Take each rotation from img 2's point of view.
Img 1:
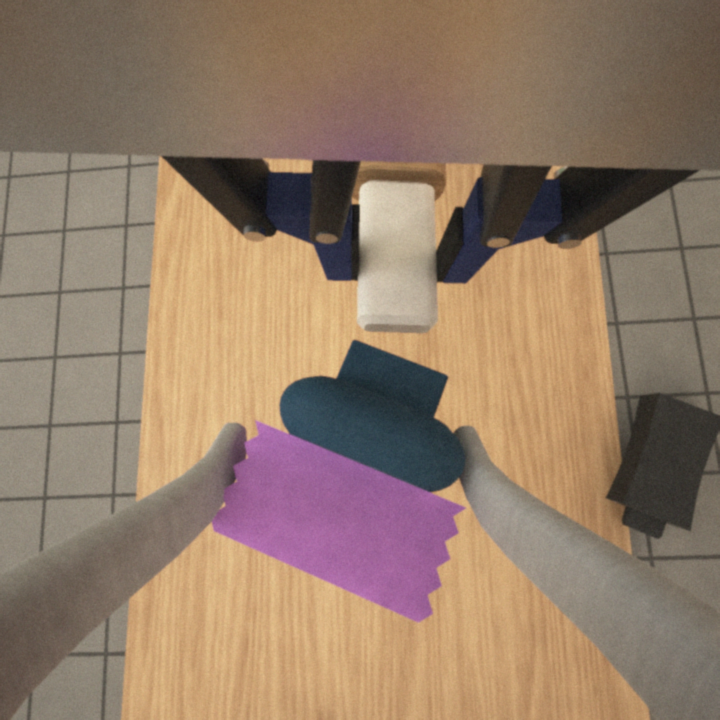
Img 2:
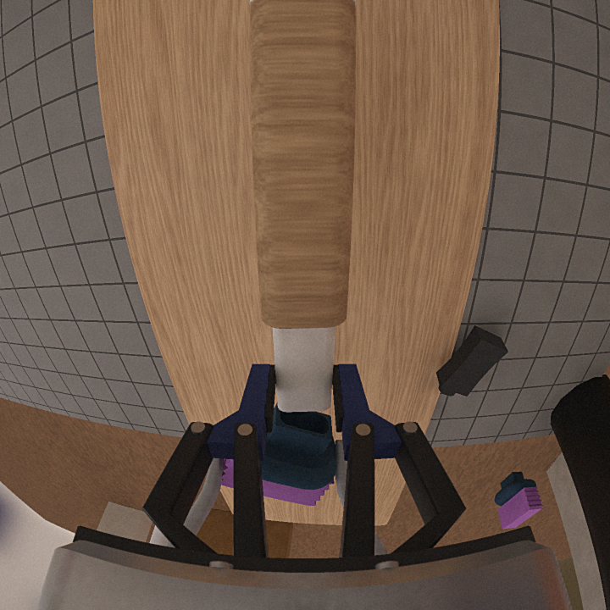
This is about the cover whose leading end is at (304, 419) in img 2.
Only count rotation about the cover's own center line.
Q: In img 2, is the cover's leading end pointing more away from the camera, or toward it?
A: toward
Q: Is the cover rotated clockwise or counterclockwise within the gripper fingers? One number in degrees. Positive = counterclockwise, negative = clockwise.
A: 0.5
